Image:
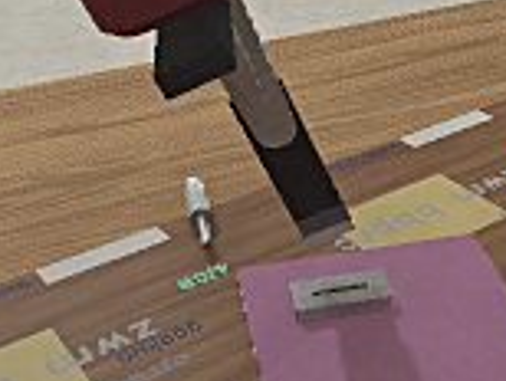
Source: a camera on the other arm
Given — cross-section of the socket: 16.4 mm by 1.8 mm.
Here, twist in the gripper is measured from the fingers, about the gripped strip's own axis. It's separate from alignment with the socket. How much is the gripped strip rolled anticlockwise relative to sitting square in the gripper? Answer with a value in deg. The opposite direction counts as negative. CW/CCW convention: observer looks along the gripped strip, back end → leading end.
-2
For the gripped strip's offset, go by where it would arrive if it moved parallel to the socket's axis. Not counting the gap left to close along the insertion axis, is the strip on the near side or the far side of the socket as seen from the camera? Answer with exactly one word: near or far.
far
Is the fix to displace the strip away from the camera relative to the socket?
No
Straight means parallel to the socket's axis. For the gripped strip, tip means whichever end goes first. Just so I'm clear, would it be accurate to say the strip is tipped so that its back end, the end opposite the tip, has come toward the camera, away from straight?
Yes
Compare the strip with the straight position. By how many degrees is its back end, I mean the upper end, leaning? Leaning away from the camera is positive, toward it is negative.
-5°
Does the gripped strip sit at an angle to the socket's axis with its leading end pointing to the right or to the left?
right
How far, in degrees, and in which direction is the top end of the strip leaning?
21° to the left
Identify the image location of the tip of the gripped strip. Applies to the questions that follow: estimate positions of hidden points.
x=332, y=237
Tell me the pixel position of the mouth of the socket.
x=340, y=288
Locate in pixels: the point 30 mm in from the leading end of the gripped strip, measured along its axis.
x=290, y=159
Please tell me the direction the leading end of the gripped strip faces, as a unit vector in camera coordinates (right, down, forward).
[0.38, 0.72, 0.58]
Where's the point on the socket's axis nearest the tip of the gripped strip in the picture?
x=339, y=257
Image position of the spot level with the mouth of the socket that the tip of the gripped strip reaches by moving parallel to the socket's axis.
x=333, y=268
